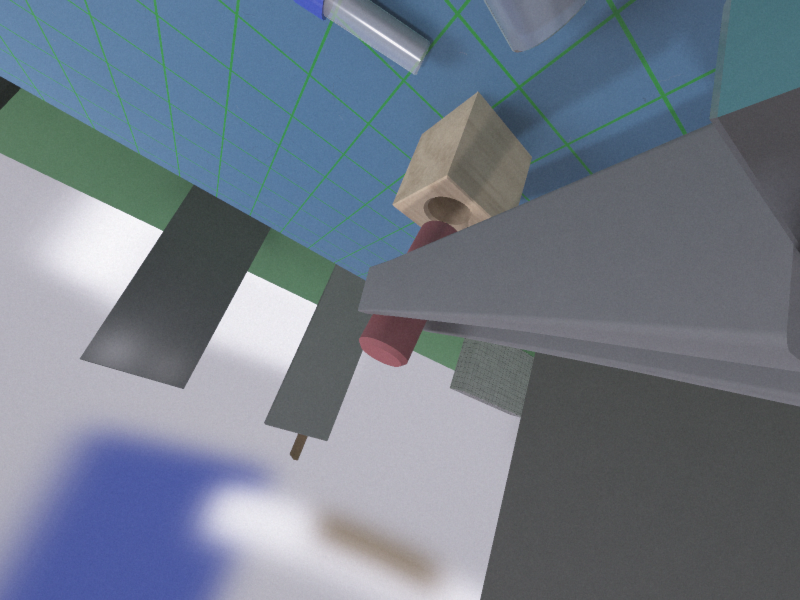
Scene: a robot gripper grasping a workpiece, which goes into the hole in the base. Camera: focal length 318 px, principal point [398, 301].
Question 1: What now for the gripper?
Tilt the workpiece's rear end 6° right and 10° farther from the camera, pivoting on its tip. Move the workpiece 0.7 mm left and 0.7 mm closer to the camera. Then slide it straight in.
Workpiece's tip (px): [442, 234]
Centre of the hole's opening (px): [448, 214]
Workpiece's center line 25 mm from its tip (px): [422, 272]
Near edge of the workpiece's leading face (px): [446, 223]
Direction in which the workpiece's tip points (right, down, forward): [0.42, -0.80, 0.44]
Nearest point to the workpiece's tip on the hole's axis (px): [441, 233]
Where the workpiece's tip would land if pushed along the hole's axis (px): [449, 215]
